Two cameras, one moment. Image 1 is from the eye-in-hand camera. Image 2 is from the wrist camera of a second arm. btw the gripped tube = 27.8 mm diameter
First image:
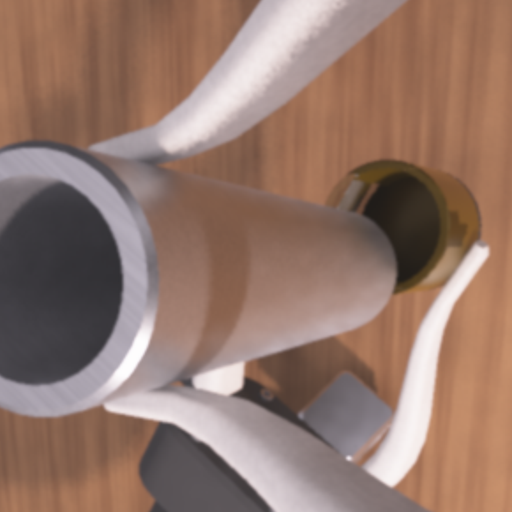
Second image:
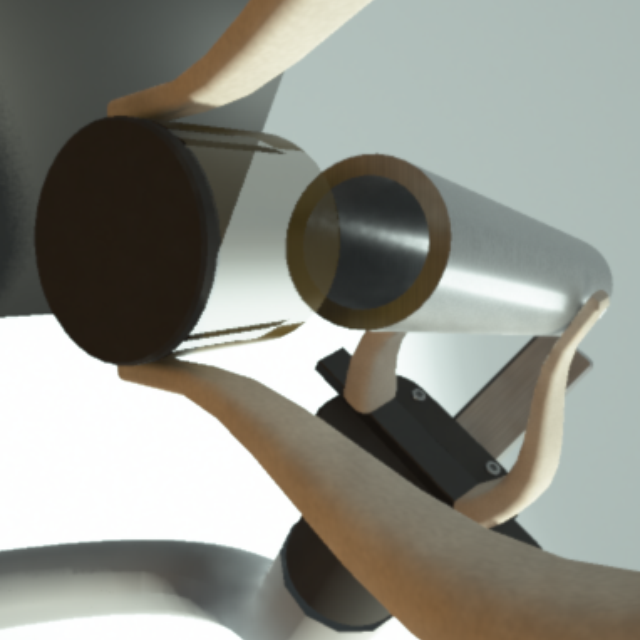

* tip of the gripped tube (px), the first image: (335, 271)
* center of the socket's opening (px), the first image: (381, 228)
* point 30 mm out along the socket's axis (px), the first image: (332, 226)
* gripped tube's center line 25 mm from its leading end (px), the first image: (306, 272)
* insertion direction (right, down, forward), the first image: [0.54, -0.13, 0.83]
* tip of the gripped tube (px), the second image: (363, 242)
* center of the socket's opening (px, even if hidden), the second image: (251, 238)
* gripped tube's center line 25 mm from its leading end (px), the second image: (421, 255)
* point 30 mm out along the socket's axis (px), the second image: (353, 235)
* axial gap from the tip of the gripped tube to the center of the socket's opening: 14 mm
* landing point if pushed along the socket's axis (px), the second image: (314, 244)
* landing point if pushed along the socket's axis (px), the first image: (356, 270)

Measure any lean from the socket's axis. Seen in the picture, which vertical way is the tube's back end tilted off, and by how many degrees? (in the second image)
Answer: Down, 6°

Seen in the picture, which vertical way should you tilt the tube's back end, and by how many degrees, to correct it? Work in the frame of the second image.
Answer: Up, 6°

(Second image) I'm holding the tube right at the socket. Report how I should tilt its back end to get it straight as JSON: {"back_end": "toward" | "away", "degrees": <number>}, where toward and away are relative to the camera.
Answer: {"back_end": "toward", "degrees": 6}

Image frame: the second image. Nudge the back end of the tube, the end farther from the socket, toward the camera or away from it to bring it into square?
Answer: Toward the camera

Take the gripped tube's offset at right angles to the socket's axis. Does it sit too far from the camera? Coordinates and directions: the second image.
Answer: No.

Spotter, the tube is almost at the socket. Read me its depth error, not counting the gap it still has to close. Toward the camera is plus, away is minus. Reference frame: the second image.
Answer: +11 mm

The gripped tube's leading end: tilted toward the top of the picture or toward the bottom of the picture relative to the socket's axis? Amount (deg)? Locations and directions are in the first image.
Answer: down, 1 deg

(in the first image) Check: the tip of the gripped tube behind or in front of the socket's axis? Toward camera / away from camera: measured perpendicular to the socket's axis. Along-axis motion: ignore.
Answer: behind

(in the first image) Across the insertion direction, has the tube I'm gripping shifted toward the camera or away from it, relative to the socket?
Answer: It has shifted away from the camera.

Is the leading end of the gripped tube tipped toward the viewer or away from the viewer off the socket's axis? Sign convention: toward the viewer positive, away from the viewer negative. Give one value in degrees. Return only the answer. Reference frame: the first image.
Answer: -9
